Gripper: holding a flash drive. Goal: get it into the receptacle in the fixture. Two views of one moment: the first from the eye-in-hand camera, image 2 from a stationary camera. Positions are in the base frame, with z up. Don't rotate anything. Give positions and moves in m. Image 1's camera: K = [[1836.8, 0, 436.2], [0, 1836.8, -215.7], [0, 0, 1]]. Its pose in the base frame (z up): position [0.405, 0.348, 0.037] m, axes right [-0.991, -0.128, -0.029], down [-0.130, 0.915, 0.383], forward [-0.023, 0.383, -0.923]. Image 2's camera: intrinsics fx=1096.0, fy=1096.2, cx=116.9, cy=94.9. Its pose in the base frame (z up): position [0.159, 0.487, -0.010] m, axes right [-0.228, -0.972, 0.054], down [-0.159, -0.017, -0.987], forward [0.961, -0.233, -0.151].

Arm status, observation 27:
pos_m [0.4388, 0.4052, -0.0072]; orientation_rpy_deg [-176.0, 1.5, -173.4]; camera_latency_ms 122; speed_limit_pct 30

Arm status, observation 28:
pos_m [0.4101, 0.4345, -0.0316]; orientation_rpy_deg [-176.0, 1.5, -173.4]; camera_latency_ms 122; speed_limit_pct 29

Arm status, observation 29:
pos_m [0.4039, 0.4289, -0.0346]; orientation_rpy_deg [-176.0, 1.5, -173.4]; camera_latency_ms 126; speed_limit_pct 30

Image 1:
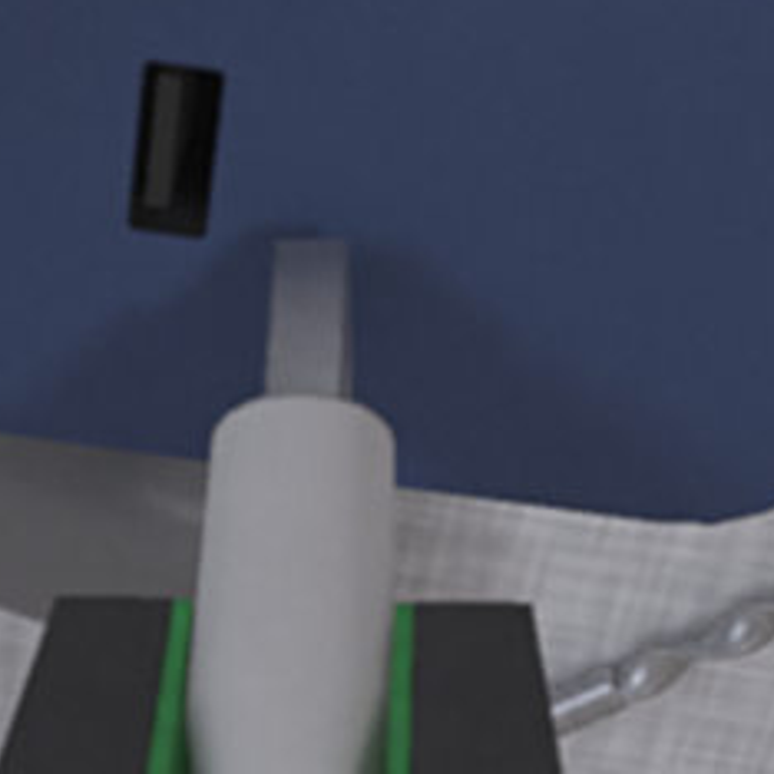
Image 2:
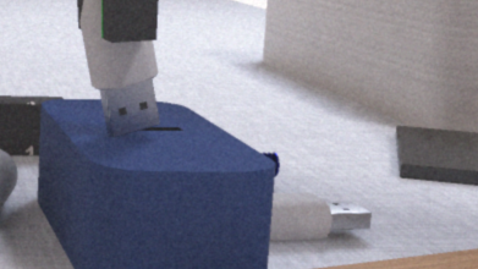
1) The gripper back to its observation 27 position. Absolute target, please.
[0.4388, 0.4052, -0.0072]

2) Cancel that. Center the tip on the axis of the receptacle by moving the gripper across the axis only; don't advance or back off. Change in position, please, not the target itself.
[0.0097, -0.0085, 0.0000]

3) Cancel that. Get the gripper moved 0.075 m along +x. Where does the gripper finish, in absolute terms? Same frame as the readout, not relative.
[0.4789, 0.4289, -0.0346]
